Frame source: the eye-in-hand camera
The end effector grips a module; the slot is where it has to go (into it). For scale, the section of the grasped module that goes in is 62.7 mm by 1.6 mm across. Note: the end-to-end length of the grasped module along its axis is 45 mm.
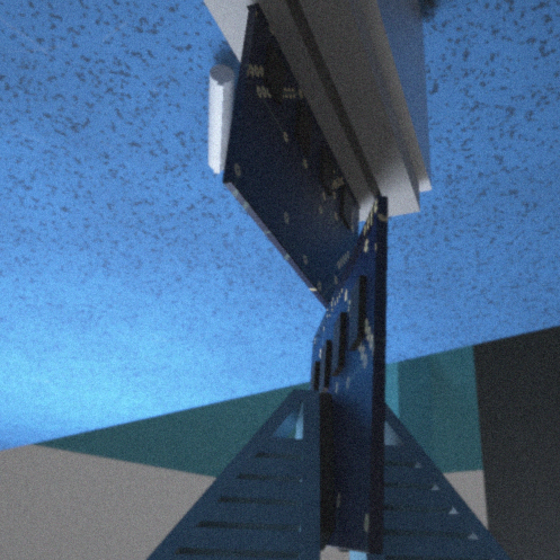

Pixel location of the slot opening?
(345, 122)
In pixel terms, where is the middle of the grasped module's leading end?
(340, 287)
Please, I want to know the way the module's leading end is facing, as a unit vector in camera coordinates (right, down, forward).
[0.05, -0.92, 0.39]
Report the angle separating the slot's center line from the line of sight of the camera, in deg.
46°
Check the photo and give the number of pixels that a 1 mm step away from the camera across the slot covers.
3.3
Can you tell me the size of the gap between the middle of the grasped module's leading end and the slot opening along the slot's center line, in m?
0.0411 m
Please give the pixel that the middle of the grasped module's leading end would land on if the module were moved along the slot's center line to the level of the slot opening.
(345, 122)
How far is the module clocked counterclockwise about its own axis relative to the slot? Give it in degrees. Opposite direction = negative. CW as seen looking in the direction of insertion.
-29
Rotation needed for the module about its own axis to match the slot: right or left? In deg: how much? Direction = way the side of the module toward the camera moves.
left, 29°
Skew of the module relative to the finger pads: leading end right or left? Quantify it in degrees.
0°
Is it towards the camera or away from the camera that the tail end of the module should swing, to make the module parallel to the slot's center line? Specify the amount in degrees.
towards, 3°
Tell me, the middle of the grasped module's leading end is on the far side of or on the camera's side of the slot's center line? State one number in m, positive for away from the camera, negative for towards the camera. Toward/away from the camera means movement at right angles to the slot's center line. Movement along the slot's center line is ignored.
0.0000
